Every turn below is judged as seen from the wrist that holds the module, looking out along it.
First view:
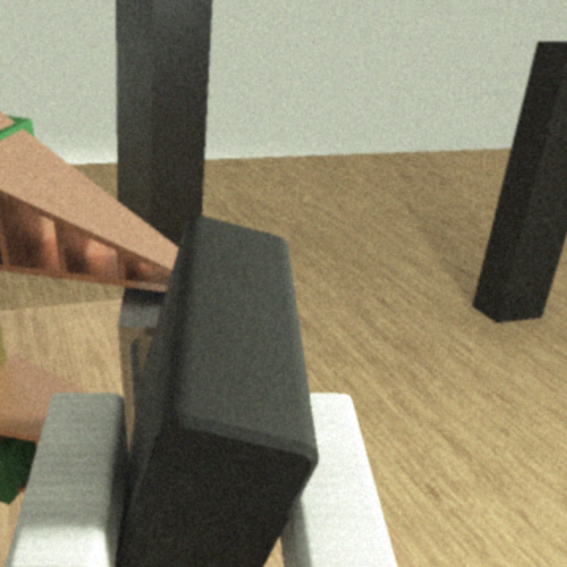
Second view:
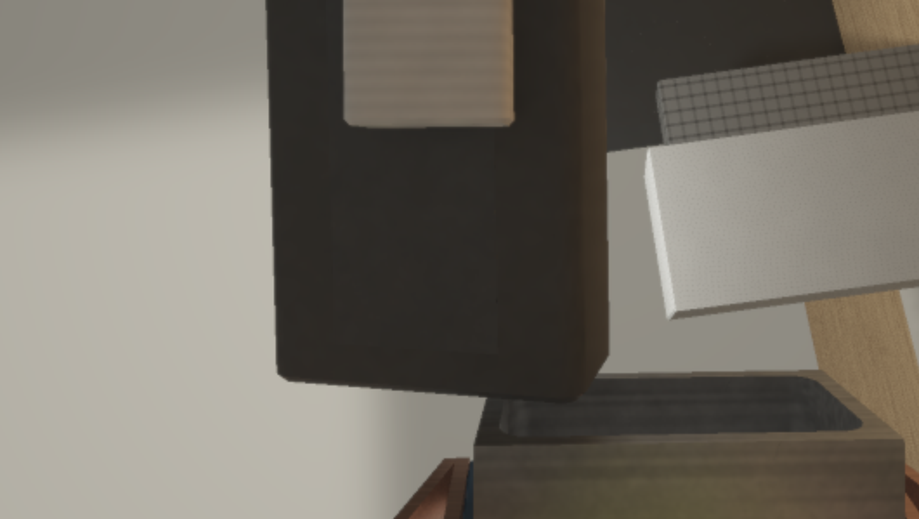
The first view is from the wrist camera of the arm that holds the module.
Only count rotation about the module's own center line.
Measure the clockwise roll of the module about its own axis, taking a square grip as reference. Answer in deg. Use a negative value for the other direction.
+15
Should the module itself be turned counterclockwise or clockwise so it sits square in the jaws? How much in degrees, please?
15° counterclockwise
